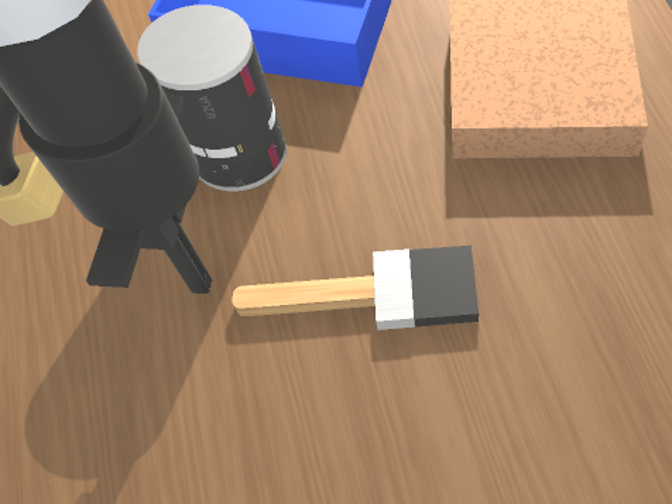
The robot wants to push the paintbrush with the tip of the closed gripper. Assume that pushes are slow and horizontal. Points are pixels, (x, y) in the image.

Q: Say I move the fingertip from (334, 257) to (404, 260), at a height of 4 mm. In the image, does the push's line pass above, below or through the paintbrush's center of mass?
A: Above it

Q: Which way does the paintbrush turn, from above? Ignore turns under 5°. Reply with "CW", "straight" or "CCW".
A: CW
